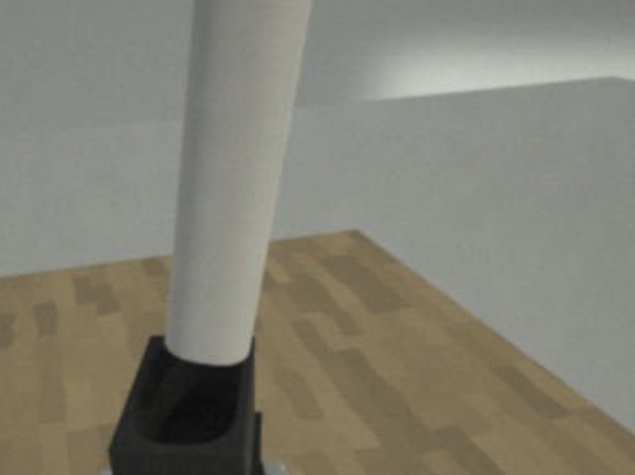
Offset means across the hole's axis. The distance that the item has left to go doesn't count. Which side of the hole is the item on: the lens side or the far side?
the far side
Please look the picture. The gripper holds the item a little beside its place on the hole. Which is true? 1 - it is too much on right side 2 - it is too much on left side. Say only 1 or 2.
1
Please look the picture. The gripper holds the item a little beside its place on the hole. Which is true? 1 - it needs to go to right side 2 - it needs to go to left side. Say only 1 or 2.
2
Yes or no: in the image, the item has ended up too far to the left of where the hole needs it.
No
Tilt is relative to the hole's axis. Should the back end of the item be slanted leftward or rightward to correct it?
It should be slanted leftward.
